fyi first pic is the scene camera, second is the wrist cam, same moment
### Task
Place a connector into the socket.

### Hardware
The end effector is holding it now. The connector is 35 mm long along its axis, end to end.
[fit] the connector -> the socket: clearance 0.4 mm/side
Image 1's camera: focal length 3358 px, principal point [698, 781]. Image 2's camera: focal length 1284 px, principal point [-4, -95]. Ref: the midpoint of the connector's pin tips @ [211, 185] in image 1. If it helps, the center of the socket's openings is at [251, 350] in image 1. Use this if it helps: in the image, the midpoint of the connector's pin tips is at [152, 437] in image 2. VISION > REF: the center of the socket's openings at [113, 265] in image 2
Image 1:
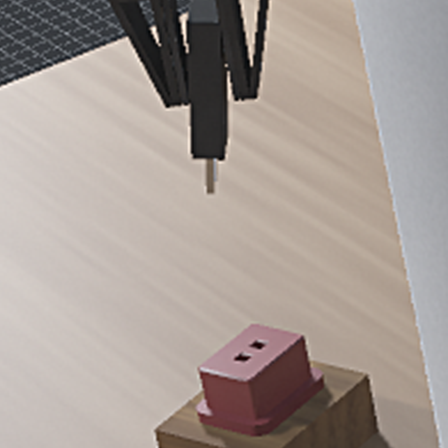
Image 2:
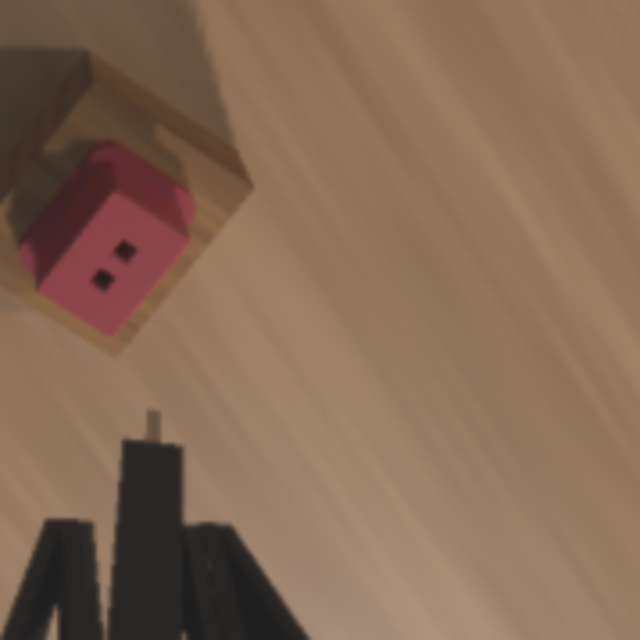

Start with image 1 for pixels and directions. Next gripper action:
Tilt the connector's back end 8.8° left, pivoting on its tip. Twist it 33.3° clockwise, as seen from its back end. Shift the connector 0.8 mm right. Then guide it straight in.

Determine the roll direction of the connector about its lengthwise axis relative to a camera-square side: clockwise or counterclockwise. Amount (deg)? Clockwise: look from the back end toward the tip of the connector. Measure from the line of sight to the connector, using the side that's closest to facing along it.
Unclear from this view: somewhere between 32.0° clockwise and 2.0° clockwise. I'd look again from closer, or from another side.
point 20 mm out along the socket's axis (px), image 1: [232, 260]
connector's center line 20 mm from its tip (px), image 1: [208, 87]
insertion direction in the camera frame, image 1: [0.10, 0.78, 0.61]
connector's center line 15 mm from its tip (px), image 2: [147, 537]
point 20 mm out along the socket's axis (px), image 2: [129, 351]
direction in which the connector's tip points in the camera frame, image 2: [0.15, -0.24, 0.96]
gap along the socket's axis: 35.9 mm
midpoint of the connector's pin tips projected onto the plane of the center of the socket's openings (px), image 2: [119, 266]
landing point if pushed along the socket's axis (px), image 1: [247, 350]

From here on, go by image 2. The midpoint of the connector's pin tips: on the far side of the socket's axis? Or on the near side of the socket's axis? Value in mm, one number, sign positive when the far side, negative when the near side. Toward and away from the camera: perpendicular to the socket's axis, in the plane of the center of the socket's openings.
0.3
